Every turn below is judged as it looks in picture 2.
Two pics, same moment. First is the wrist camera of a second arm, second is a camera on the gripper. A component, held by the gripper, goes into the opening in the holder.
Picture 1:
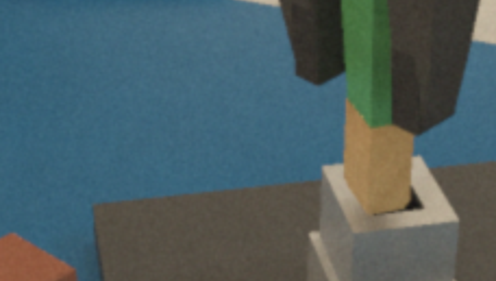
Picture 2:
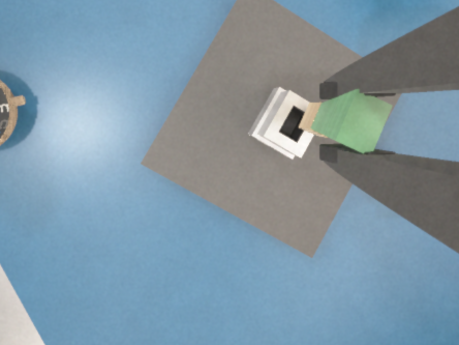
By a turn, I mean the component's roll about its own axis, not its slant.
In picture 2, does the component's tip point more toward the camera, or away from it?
away

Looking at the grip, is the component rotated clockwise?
yes
